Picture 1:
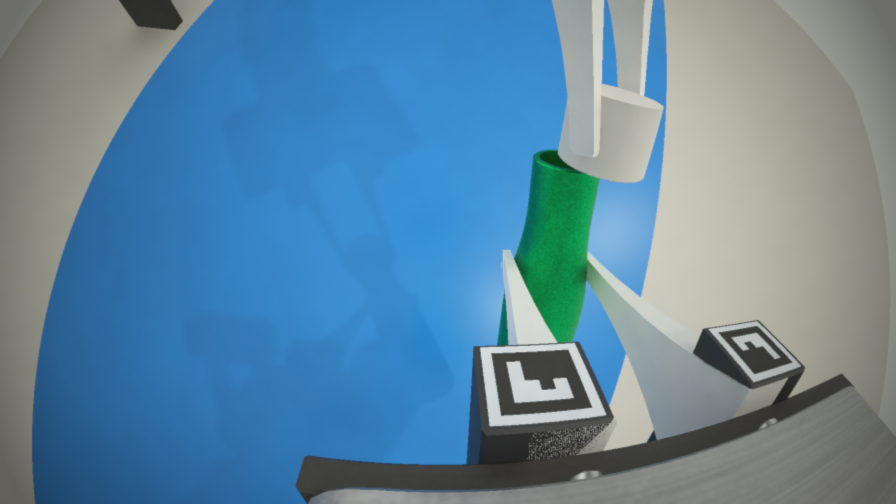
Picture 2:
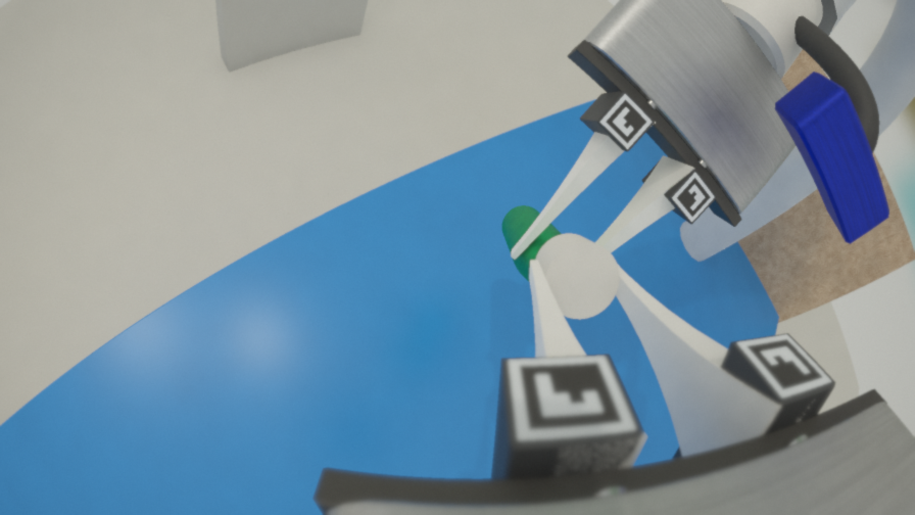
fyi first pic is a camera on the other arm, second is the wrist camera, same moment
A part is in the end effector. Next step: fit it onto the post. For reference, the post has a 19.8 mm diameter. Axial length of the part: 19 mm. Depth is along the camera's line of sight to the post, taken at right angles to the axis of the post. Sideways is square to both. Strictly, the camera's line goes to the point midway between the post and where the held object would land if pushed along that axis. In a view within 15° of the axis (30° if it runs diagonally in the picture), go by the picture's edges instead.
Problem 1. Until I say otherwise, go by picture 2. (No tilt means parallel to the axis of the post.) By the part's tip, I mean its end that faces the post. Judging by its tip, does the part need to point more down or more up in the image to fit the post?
up

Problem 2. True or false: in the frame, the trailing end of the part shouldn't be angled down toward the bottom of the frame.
False

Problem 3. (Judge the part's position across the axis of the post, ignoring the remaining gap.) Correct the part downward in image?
Yes

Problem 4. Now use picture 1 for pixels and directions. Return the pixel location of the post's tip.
[567, 159]

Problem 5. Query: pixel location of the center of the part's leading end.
[601, 162]

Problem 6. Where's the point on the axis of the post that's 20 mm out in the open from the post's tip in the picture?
[575, 89]

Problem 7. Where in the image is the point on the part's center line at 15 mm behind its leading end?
[614, 108]

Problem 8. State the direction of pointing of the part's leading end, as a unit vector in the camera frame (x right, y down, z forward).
[-0.05, 0.80, 0.60]

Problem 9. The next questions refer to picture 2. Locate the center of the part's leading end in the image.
[567, 267]

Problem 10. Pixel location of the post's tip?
[565, 291]

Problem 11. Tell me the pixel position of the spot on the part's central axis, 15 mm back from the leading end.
[579, 278]

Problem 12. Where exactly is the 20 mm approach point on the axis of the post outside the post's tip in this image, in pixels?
[580, 315]

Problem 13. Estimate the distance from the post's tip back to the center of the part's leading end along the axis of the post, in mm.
2.1 mm

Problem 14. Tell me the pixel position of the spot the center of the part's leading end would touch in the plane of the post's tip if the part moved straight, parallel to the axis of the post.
[565, 265]

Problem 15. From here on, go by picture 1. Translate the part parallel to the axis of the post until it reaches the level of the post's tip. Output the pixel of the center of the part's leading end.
[599, 170]
